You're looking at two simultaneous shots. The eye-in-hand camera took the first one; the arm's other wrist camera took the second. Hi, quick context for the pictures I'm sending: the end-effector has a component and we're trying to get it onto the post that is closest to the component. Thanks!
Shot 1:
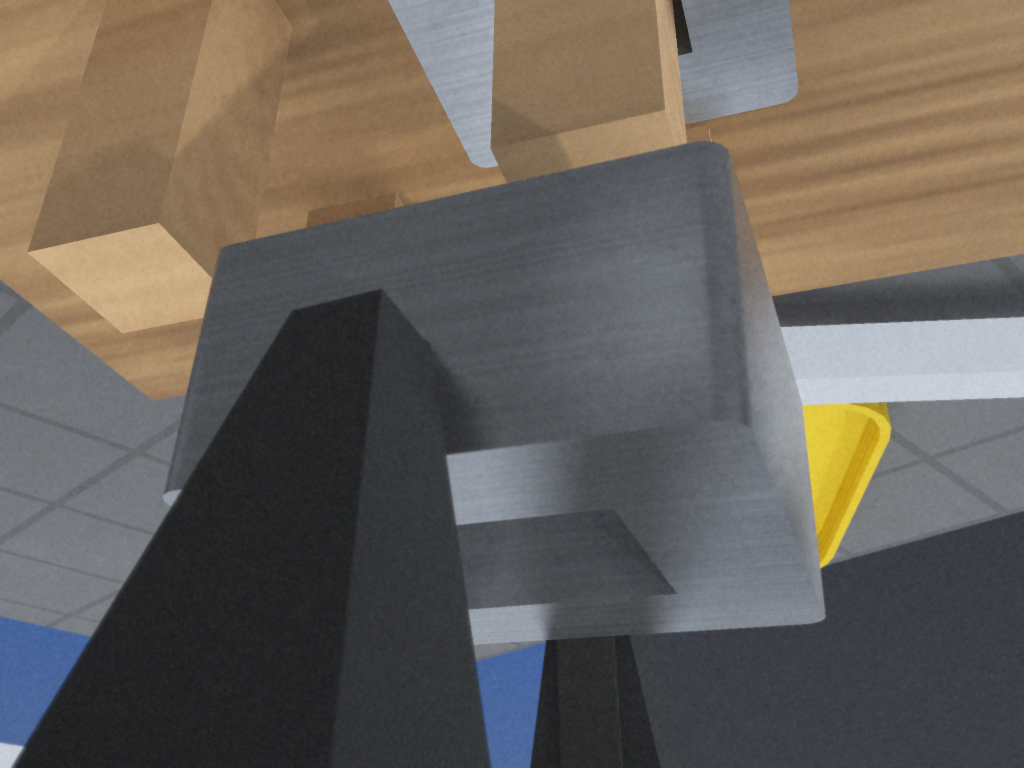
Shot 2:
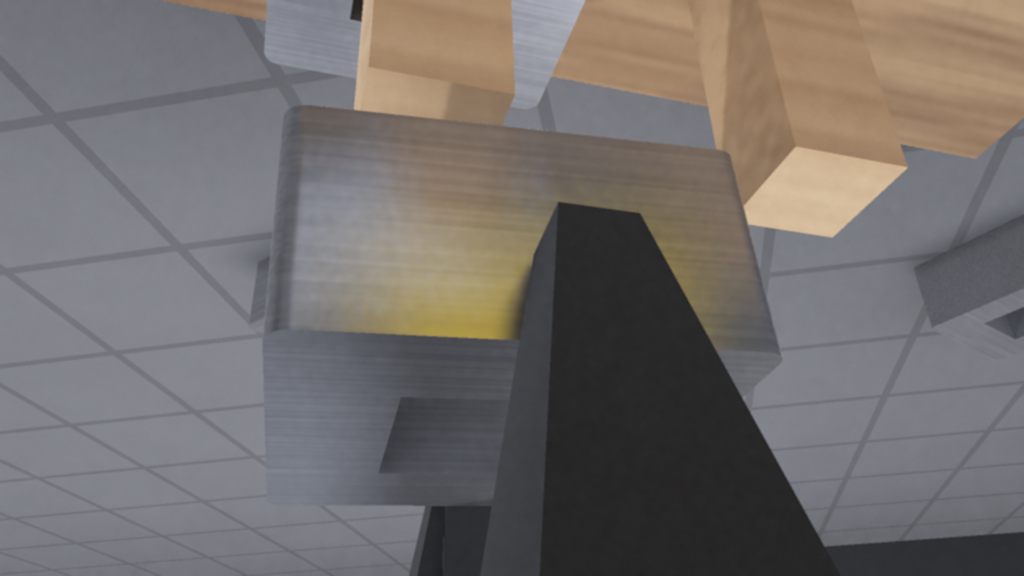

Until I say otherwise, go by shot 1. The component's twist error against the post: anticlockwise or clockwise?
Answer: The twist error is anticlockwise.

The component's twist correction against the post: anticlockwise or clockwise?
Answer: The twist correction is clockwise.

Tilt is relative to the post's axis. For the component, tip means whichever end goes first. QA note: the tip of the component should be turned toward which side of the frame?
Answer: Left

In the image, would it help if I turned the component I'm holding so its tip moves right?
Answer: No

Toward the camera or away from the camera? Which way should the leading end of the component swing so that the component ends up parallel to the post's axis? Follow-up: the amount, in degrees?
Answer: Away, 1°

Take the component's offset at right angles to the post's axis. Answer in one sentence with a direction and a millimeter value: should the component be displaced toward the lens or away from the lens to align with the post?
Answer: It should be displaced 1 mm toward the lens.

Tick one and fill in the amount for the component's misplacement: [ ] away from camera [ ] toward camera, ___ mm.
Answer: Away from camera, 1 mm

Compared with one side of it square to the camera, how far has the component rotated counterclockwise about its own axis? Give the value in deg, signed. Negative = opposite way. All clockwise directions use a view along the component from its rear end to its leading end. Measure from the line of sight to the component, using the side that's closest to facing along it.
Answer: 21
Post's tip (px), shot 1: (597, 187)
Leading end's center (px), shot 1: (538, 337)
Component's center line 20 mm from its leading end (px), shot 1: (530, 559)
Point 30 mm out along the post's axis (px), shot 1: (609, 484)
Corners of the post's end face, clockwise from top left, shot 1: (490, 148), (665, 109), (695, 223), (540, 253)
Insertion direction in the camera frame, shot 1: [0.01, -0.86, 0.51]
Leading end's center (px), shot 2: (479, 253)
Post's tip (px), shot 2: (428, 129)
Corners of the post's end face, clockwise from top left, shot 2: (368, 67), (515, 94), (478, 181), (349, 161)
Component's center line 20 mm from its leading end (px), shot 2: (489, 436)
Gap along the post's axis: 15 mm
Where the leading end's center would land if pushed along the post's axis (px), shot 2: (478, 138)
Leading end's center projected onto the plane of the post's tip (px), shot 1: (537, 199)
